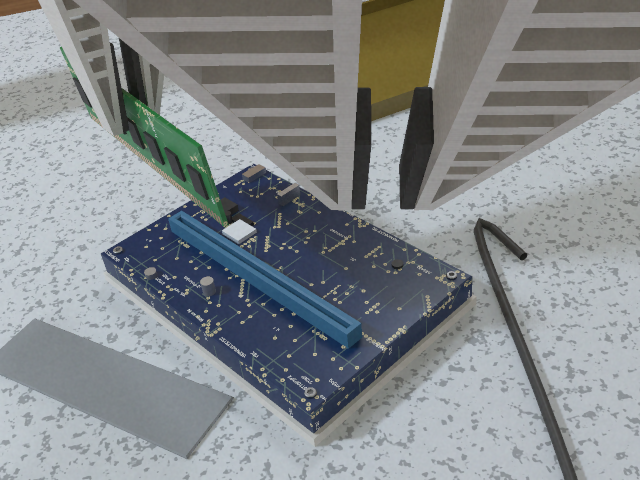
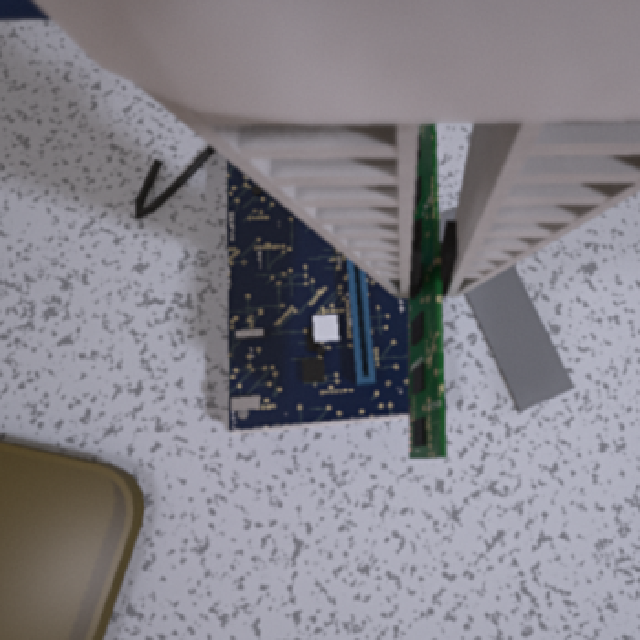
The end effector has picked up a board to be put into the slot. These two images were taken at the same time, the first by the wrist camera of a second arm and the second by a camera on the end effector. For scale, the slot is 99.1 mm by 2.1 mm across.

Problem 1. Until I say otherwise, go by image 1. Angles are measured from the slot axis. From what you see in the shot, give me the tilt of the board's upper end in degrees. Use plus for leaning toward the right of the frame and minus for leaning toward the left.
-5°
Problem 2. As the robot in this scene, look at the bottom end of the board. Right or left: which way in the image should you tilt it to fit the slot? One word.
left
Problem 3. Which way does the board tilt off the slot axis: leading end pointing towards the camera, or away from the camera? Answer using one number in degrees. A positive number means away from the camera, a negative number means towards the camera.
4
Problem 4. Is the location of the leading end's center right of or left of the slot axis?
Left
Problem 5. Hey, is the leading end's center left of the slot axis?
Yes
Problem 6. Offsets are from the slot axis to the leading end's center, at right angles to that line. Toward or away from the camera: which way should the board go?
Toward the camera
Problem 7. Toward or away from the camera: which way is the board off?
Away from the camera
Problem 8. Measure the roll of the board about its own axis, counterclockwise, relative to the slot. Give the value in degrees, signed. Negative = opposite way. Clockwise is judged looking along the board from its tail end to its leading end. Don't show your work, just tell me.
-6
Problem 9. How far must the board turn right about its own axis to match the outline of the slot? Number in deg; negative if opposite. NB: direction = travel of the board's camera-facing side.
6
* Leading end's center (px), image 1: [152, 166]
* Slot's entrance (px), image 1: [255, 265]
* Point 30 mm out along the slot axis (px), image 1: [242, 202]
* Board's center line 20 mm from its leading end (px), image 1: [134, 121]
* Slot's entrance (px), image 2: [355, 256]
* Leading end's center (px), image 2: [409, 297]
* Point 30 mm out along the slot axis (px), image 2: [356, 223]
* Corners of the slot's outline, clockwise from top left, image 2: [344, 156], [349, 156], [367, 370], [362, 370]
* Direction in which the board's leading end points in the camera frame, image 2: [-0.18, 0.29, 0.94]
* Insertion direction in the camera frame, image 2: [-0.07, 0.27, 0.96]
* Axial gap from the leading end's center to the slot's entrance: 40.2 mm
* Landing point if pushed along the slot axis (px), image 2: [397, 328]
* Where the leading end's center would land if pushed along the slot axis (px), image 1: [176, 250]
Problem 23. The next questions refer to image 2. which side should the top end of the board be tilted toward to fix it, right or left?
left
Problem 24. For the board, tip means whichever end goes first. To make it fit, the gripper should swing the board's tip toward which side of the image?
Right
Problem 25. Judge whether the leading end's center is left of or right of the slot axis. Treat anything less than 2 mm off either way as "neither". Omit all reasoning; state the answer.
Right
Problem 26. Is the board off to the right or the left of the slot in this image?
The right
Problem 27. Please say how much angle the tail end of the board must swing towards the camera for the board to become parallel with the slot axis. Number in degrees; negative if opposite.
2
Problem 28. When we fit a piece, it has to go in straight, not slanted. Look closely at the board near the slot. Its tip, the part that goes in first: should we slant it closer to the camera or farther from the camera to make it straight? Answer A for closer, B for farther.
B
